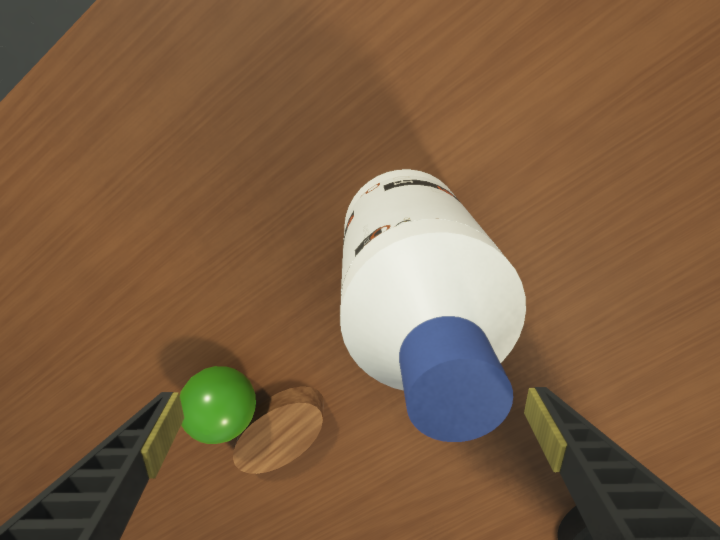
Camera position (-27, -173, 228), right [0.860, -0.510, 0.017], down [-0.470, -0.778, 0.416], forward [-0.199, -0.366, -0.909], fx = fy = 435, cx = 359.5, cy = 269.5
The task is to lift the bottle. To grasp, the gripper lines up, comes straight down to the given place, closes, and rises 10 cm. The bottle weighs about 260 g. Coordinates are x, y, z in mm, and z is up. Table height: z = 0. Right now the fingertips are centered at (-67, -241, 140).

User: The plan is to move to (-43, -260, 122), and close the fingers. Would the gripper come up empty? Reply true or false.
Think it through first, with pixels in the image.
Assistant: Open fingertips: (306, 373) and (601, 369)
Their height above the table: 122 mm
Way in: clear.
The fingers overlap it by 17 mm from their tips.
Width at the pads: 27 mm
Once gripped, the pads press on it head-on.
Weight: about 260 g
Center of mass: (417, 271), 3 mm horizontally from the middle of where it's gripped
The pads can hold that.
Answer: false

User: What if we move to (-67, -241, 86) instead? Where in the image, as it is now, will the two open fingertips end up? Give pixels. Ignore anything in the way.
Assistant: (233, 303) and (473, 301)

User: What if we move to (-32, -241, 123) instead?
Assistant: (303, 310) and (622, 306)

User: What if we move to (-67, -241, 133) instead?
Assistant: (191, 387) and (516, 383)

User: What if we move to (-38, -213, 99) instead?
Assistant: (243, 212) and (533, 209)

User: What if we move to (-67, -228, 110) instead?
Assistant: (189, 309) and (475, 305)

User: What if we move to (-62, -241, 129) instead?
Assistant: (209, 370) and (527, 366)

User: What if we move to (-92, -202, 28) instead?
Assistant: (170, 205) and (359, 204)
